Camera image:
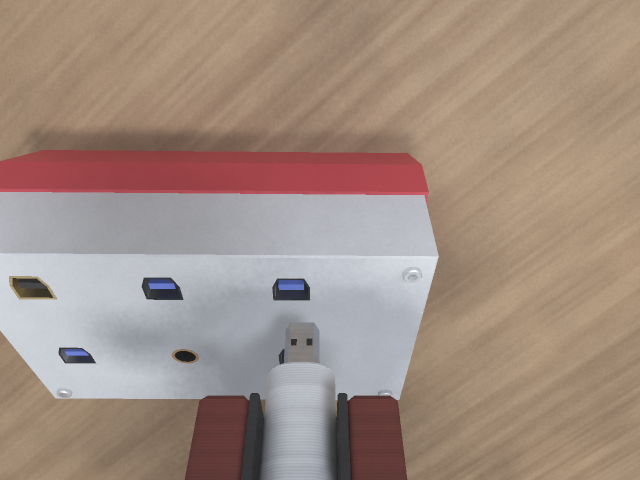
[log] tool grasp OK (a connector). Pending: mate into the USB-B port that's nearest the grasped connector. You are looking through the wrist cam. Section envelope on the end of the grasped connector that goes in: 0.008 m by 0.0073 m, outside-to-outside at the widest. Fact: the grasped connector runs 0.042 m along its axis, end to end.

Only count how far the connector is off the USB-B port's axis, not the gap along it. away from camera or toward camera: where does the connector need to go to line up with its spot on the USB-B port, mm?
toward camera, 2.9 mm
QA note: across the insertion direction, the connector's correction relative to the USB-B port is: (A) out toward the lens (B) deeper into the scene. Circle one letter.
A
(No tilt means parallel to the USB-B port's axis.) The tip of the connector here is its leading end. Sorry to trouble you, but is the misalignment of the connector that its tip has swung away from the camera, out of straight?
Yes
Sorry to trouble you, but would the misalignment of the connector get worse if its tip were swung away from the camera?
Yes
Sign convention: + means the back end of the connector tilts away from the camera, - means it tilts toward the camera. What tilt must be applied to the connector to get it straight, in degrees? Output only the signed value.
+2.7
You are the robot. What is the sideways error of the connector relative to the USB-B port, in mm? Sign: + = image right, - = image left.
+3.2 mm
